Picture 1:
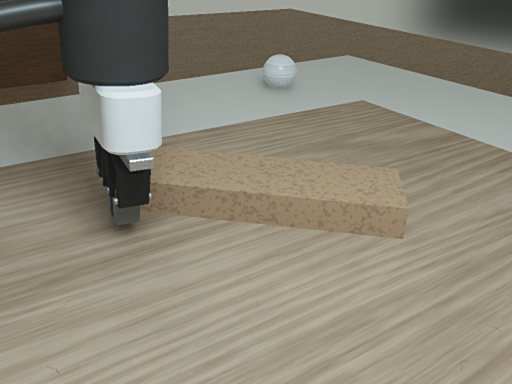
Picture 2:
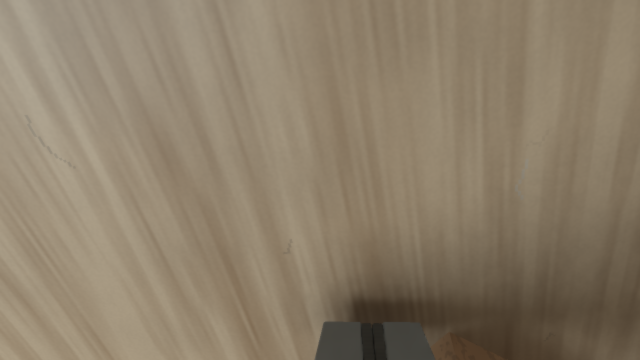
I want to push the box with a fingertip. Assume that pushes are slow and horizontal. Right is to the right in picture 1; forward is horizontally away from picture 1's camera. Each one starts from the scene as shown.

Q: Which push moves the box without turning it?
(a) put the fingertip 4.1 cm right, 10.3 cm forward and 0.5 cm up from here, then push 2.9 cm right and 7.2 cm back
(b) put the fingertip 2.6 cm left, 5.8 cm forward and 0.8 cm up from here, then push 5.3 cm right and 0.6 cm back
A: (b)
